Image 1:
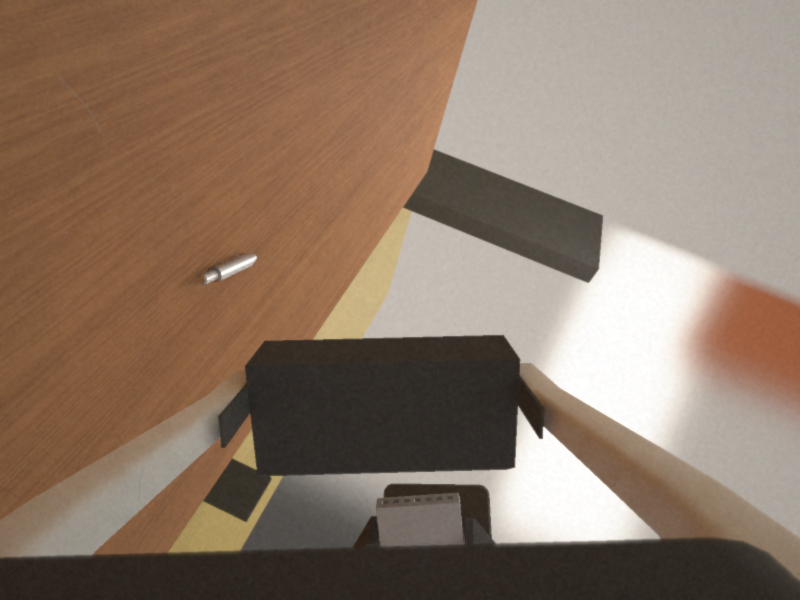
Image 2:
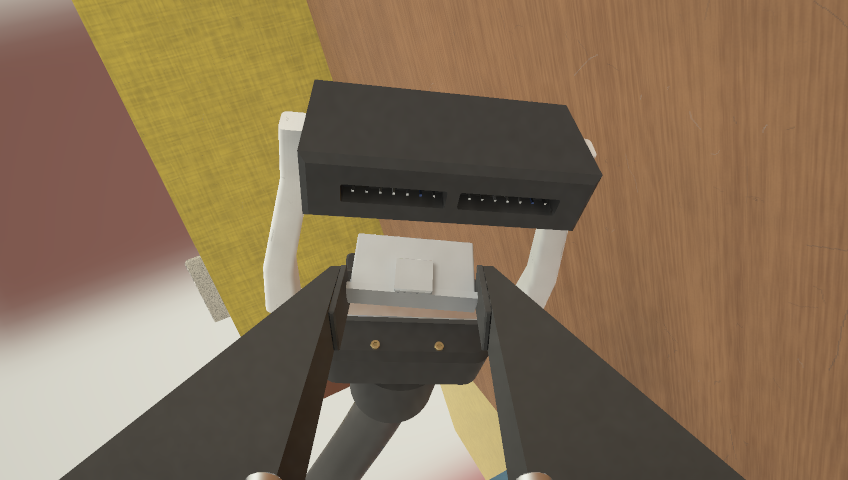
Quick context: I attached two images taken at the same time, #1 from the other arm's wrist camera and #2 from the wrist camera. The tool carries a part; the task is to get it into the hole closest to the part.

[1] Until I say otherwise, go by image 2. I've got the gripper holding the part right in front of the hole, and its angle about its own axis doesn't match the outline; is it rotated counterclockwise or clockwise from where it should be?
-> It's rotated 2.7° counterclockwise from where it should be.
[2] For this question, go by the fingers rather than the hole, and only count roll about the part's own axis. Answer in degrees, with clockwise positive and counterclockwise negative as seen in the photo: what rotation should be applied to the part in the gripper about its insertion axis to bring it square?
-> -5.1°
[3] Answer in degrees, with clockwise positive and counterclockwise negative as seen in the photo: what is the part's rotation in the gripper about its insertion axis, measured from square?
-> +5.1°
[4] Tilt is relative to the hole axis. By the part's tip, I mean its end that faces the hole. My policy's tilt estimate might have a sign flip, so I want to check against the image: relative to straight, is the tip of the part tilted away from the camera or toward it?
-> The tip is tilted toward the camera.
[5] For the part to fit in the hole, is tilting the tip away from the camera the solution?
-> Yes
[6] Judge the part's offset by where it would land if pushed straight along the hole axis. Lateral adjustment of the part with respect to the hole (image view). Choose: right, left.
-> Left
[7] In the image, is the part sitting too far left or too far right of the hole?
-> Right
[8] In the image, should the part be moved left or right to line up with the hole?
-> Left
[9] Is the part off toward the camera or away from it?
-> away
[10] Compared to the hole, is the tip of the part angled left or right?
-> Right.
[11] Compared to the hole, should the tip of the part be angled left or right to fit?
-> Left.
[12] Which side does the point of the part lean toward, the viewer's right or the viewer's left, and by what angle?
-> The viewer's right, 5.0°
